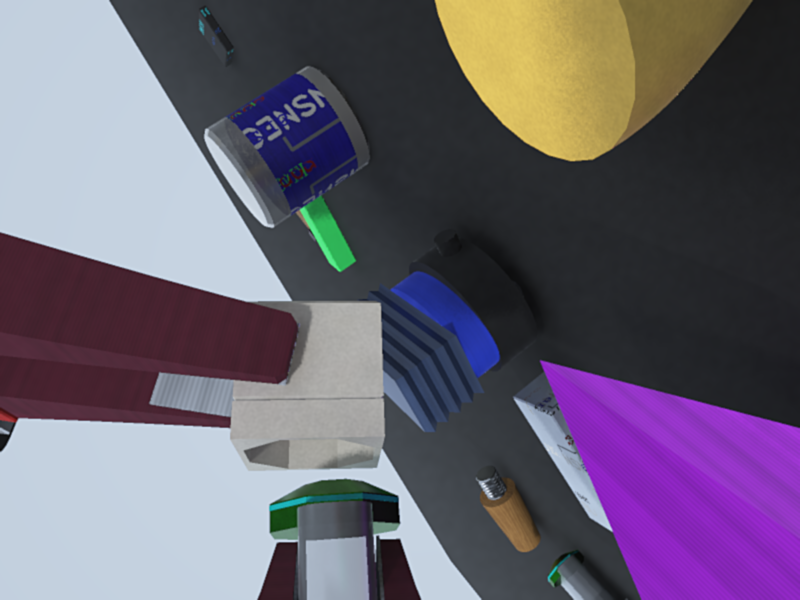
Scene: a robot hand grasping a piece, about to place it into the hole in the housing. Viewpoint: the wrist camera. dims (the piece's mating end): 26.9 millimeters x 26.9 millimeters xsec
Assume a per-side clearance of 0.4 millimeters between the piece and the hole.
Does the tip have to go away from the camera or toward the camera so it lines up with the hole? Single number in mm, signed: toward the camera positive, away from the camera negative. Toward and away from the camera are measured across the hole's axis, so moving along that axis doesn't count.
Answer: 2.9
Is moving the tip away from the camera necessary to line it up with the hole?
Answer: no
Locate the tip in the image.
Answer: (334,484)
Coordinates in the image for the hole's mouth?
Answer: (310,455)
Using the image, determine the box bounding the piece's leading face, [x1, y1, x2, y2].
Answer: [304, 478, 362, 490]
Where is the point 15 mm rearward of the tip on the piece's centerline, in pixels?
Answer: (336,557)
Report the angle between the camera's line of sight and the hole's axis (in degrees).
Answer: 77
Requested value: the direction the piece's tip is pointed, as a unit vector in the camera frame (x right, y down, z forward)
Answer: [-0.08, -0.90, 0.42]
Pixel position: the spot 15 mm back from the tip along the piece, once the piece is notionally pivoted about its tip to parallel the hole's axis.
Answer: (333,557)
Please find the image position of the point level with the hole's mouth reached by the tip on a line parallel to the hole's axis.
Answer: (334,457)
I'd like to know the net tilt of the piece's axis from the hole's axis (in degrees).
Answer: 2
